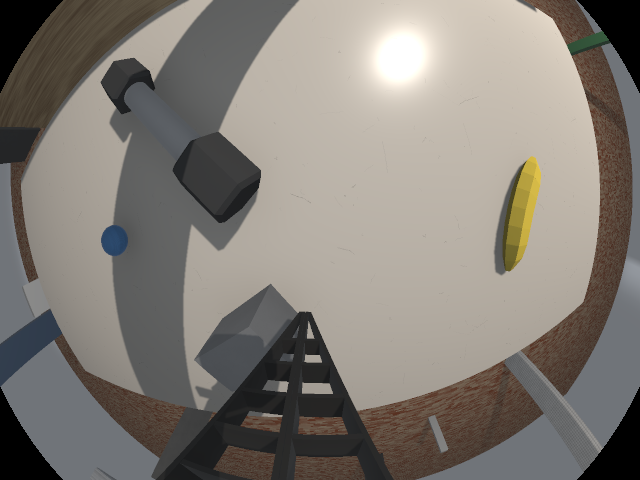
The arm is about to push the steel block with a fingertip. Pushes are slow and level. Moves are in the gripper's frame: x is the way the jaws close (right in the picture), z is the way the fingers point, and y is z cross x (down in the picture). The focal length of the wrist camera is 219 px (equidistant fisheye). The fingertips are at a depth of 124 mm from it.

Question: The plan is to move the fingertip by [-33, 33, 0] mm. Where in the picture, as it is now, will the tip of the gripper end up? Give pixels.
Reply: [259, 351]

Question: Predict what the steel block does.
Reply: It slides, and turns clockwise by about 10° (seen from above).

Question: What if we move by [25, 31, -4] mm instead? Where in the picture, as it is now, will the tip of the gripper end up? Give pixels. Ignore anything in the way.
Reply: [344, 356]

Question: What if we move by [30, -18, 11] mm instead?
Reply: [356, 280]
